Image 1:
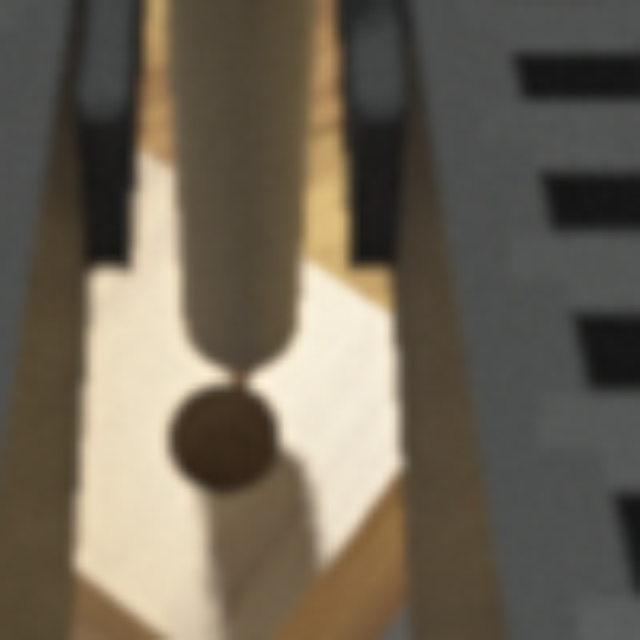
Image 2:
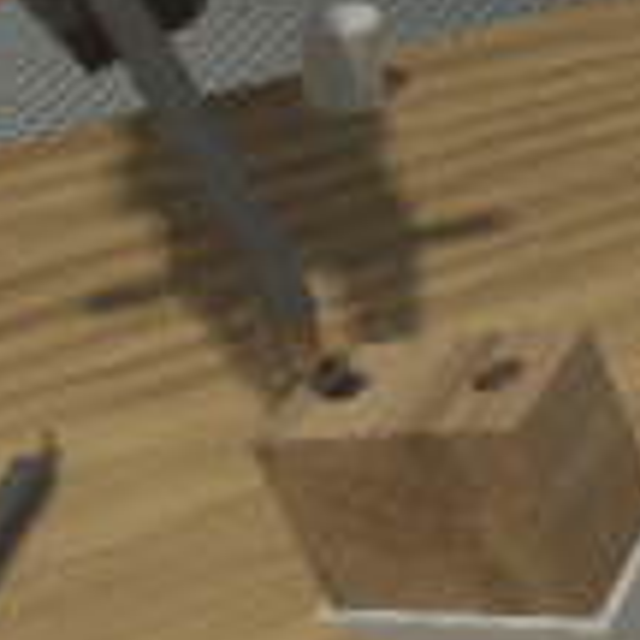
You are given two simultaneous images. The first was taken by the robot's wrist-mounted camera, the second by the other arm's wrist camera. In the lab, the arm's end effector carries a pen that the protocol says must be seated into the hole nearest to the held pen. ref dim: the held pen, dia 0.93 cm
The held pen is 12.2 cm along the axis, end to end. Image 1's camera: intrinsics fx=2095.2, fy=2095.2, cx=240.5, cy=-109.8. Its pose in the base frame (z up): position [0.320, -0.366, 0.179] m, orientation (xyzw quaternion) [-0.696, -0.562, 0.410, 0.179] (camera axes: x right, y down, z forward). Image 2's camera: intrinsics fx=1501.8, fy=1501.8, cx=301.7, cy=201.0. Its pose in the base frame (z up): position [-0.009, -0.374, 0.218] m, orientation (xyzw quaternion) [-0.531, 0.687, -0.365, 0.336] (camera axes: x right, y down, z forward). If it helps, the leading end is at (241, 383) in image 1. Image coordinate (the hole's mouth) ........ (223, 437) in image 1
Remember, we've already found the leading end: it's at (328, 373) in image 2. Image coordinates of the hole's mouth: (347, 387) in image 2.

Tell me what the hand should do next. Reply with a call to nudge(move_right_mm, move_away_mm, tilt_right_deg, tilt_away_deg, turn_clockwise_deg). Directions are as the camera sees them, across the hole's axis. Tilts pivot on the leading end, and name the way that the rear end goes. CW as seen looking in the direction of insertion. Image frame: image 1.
nudge(-2.3, -2.2, -4, 1, 0)
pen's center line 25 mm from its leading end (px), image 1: (241, 249)
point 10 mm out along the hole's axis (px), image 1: (214, 391)
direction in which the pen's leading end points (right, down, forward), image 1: [0.00, 0.58, 0.82]
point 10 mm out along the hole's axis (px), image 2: (326, 342)
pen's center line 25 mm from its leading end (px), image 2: (266, 262)
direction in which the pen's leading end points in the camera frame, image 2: [0.46, 0.84, 0.29]
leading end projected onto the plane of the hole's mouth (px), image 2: (339, 396)
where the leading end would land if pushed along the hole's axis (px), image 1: (245, 406)
